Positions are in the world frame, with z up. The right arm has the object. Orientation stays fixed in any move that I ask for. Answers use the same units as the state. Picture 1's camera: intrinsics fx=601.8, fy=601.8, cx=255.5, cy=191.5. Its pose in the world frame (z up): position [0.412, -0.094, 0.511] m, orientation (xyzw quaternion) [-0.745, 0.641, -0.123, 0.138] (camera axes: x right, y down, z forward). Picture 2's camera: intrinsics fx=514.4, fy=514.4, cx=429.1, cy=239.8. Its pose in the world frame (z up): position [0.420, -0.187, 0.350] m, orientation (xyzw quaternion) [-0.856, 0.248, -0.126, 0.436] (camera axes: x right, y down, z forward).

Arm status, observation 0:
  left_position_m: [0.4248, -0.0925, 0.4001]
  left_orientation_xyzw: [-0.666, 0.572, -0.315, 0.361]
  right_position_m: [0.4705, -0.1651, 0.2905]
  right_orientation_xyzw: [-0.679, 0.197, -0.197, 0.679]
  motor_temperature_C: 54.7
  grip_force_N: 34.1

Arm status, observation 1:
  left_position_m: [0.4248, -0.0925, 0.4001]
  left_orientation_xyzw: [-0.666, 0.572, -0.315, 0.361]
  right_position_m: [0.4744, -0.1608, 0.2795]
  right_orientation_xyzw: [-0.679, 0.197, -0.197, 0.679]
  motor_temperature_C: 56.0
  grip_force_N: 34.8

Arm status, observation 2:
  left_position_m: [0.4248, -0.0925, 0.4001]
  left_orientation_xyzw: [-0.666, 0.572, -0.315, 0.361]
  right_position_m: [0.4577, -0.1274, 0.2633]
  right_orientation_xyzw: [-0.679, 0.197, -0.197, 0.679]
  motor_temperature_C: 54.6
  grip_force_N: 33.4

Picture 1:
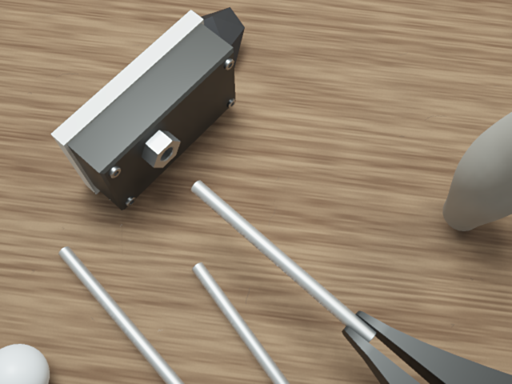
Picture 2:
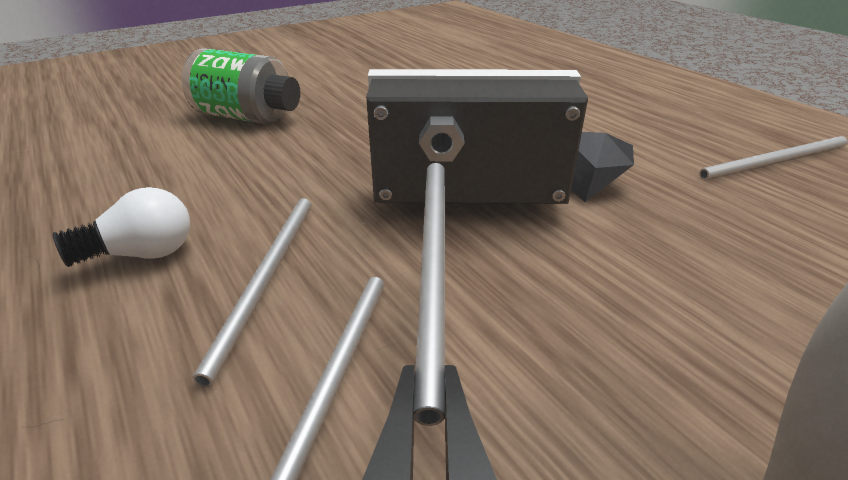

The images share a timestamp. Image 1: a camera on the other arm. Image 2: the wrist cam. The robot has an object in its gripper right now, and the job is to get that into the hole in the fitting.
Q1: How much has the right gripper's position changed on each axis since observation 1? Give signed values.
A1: [-0.0167, 0.0334, -0.0162]
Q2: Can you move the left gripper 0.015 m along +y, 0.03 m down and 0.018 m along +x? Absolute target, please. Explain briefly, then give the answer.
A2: Now at [0.4248, -0.0925, 0.4001]
Move by [0.0180, 0.0150, -0.0300]
x: 0.4248 + 0.0180 = 0.4428
y: -0.0925 + 0.0150 = -0.0775
z: 0.4001 - 0.0300 = 0.3701
Final answer: [0.4428, -0.0775, 0.3701]
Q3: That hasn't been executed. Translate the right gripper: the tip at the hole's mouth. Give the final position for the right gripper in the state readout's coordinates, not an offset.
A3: [0.4702, -0.1121, 0.2644]
